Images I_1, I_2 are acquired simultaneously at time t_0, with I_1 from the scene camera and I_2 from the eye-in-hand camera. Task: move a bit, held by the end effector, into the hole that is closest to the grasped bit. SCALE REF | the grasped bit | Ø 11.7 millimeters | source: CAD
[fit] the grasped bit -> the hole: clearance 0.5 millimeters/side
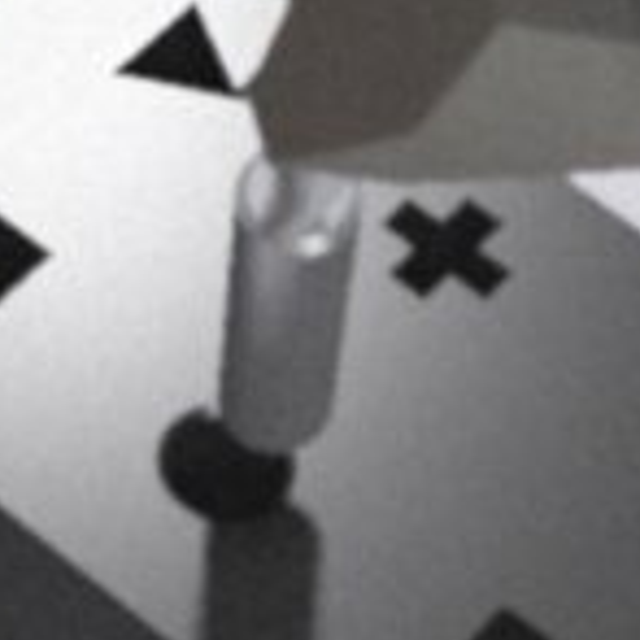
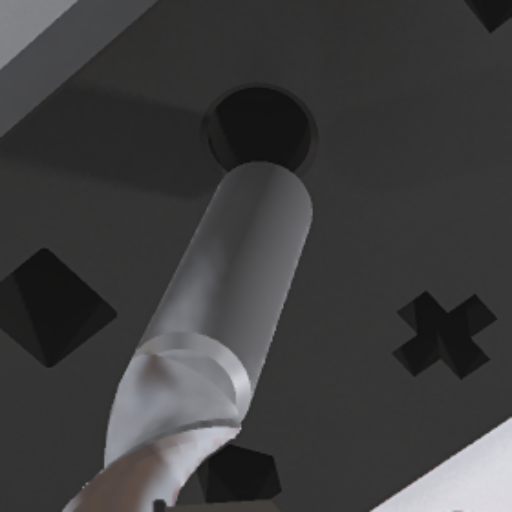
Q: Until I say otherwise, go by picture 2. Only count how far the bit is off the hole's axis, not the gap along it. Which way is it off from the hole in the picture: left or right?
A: Right
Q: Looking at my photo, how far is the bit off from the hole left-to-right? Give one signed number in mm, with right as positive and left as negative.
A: +1.0 mm
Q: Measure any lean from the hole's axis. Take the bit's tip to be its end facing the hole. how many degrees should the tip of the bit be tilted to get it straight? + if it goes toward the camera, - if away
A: +5°
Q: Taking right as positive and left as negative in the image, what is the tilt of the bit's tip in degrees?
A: 8°
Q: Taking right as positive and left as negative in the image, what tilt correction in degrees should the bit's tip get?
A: -8°
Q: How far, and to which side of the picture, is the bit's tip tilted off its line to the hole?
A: 8° to the right
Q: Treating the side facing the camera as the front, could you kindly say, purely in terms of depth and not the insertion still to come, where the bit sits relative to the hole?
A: Behind it
